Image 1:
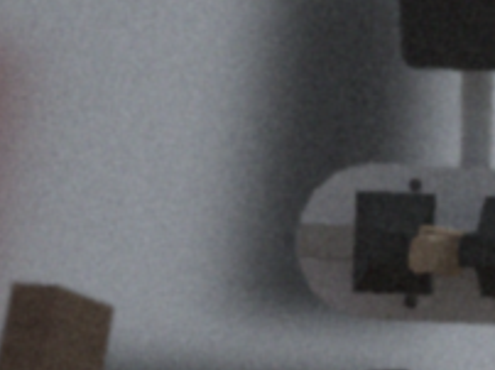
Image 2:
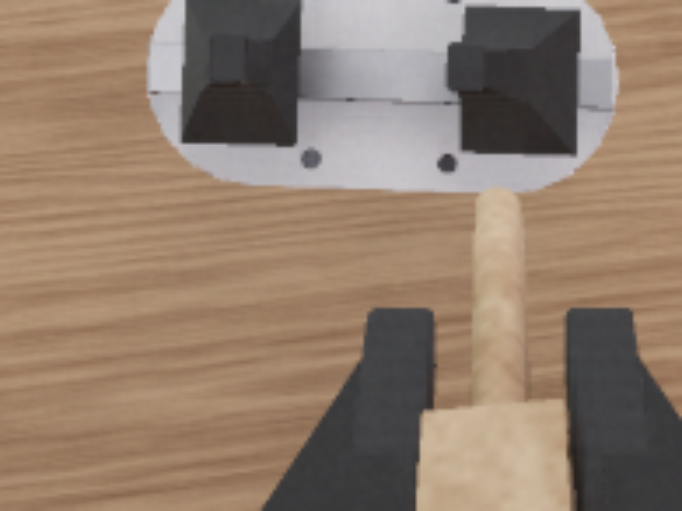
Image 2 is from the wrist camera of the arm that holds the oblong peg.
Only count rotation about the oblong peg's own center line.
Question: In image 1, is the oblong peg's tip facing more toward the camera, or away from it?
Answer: Toward
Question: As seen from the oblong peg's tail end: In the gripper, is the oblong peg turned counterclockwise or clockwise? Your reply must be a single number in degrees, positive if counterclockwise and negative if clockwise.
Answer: 7
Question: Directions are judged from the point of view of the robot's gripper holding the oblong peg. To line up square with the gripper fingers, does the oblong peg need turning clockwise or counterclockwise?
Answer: Clockwise
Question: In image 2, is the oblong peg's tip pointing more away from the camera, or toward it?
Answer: Away
